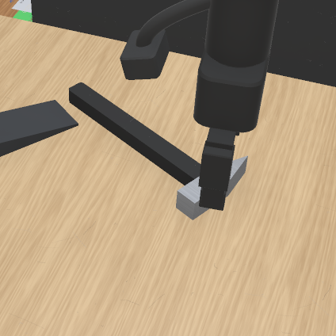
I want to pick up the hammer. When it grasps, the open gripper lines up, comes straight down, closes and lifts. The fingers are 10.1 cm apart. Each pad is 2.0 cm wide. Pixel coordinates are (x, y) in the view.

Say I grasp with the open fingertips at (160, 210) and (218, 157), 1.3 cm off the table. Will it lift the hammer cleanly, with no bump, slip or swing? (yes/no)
yes
